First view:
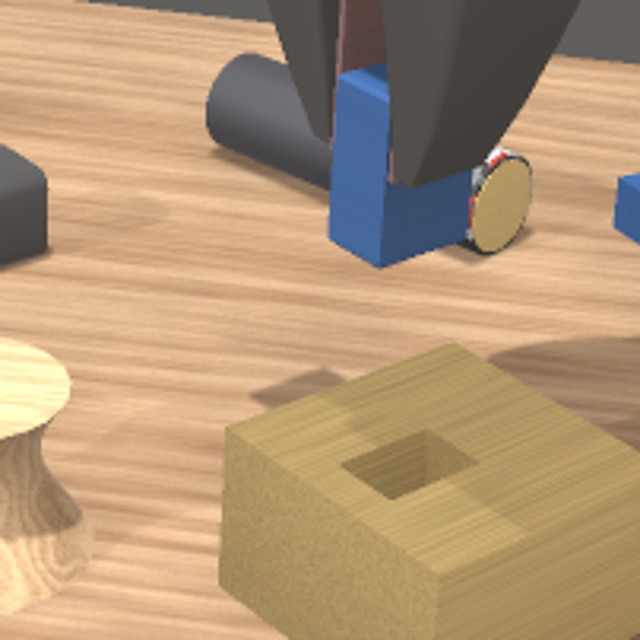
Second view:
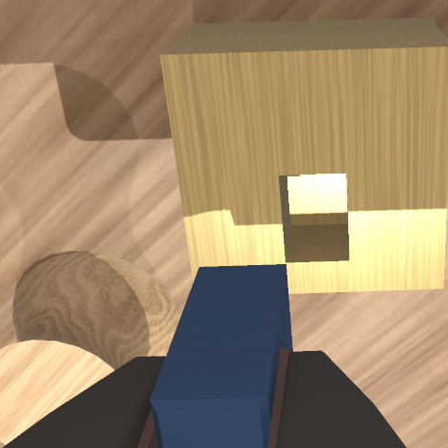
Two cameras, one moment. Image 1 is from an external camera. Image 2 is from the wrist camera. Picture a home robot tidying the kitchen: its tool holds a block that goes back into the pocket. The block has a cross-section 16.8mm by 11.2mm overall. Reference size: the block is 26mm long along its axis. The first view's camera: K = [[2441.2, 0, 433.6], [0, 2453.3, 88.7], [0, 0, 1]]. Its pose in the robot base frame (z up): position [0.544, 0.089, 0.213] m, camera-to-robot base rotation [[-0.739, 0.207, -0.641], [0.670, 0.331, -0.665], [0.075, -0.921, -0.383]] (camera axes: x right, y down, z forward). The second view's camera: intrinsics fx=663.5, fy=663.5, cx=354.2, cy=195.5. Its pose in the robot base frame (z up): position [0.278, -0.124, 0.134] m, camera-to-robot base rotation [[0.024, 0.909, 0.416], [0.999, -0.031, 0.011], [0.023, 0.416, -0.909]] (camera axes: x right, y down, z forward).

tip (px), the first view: [397, 243]
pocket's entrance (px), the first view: [409, 463]
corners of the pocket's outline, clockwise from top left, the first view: [336, 464], [426, 428], [481, 462], [391, 500]
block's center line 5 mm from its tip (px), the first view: [399, 211]
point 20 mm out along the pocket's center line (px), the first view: [419, 341]
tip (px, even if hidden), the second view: [249, 316]
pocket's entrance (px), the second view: [315, 219]
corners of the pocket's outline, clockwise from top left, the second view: [278, 175], [346, 173], [349, 260], [285, 262]
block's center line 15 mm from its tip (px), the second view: [233, 393]
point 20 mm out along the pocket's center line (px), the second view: [311, 278]
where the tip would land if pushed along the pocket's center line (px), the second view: [271, 212]
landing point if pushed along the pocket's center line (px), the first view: [382, 437]

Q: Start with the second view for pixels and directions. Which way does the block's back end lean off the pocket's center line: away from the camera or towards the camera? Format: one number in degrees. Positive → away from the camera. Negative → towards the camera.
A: 0

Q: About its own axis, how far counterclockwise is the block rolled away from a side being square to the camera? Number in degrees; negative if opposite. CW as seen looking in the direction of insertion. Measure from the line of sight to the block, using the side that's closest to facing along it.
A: +15

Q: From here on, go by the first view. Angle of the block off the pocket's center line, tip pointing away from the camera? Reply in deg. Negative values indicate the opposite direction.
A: 0

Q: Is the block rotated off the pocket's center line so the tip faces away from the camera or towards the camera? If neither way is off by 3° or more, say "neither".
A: neither

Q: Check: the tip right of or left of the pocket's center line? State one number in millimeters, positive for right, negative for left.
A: -4.2

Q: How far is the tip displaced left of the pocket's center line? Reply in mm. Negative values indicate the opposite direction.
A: +4.2
